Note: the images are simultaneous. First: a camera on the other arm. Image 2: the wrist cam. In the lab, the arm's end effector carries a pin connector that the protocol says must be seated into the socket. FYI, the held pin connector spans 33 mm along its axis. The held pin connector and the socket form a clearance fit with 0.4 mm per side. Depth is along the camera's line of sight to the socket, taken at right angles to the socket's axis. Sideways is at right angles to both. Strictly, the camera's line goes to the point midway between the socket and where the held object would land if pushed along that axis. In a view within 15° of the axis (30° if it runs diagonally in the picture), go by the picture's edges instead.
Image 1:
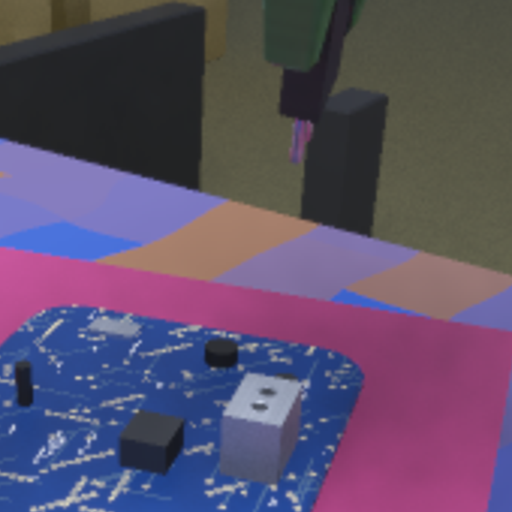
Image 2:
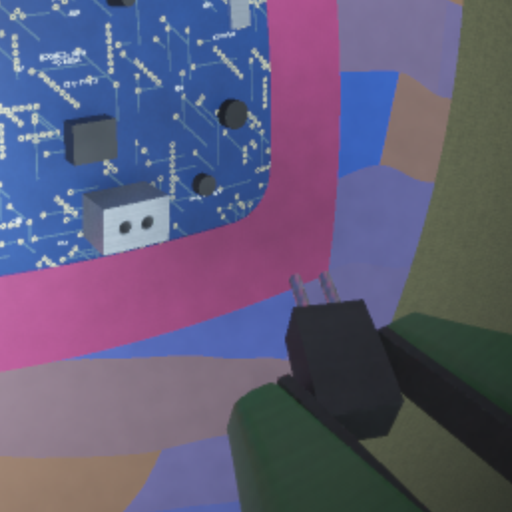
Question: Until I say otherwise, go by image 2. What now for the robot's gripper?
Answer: Swing the pin connector's rear end 23 degrees toward the top of the picture and 16 degrees away from the viewer, pivoting on its tip. Shift the pin connector 8.5 mm toward the bottom of the picture and 10.0 mm toward the viewer. Then guide it straight in.
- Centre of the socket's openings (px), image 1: (264, 398)
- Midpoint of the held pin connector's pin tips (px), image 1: (300, 147)
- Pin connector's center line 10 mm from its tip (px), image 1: (307, 99)
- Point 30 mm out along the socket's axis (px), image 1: (276, 229)
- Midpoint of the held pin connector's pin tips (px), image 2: (309, 277)
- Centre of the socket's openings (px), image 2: (137, 225)
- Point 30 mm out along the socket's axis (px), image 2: (215, 282)
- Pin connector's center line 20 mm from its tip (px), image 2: (336, 359)
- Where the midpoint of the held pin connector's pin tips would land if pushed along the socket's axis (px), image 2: (192, 211)
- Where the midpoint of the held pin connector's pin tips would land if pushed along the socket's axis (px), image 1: (282, 362)
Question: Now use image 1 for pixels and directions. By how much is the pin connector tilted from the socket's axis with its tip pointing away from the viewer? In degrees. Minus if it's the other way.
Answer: 28
